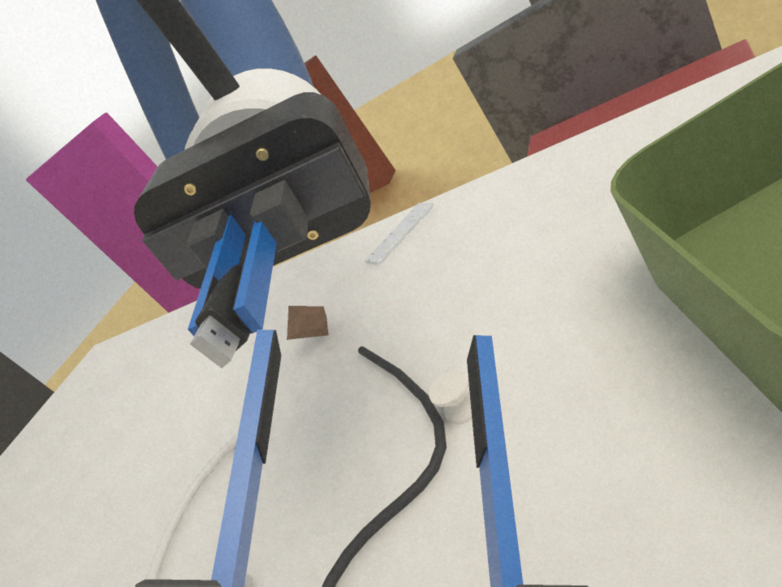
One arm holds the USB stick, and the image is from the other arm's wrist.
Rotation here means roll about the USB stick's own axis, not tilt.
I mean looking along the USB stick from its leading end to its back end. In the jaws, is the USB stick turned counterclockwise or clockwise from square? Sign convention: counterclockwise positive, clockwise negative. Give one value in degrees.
19

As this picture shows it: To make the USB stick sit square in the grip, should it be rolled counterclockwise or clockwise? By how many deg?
19° clockwise
